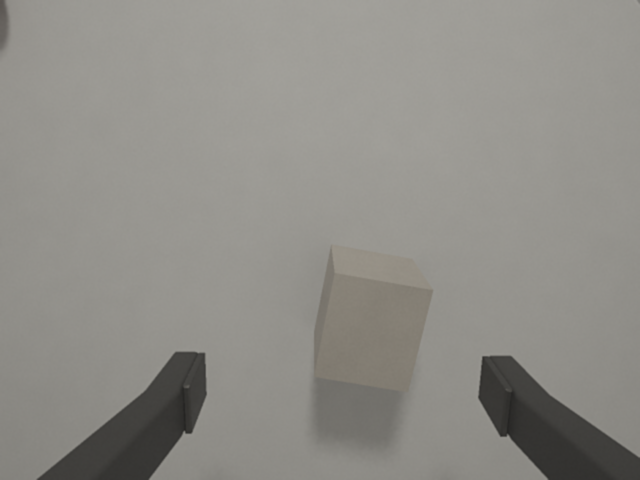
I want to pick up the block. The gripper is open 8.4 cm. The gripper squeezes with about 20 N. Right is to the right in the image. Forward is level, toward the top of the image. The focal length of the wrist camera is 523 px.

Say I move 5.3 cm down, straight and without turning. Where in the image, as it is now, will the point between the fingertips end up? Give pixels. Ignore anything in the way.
(336, 311)

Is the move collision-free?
Yes.

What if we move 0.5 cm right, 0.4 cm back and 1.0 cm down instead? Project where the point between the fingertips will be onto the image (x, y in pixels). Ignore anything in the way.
(356, 370)

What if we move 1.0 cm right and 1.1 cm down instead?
(373, 358)

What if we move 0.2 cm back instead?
(343, 382)

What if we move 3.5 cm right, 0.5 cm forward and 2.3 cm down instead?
(441, 330)
